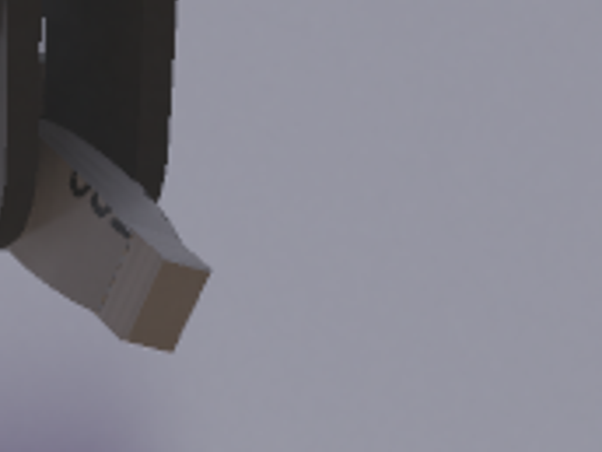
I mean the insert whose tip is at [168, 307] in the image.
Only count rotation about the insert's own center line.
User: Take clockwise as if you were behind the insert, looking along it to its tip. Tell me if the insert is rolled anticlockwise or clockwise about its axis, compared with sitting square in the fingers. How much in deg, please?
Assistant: Anticlockwise, 18.9°

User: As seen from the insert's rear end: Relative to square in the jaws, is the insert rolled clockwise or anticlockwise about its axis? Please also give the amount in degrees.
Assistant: Anticlockwise, 18.9°

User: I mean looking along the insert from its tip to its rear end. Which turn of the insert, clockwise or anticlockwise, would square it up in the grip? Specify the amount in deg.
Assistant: Anticlockwise, 18.9°
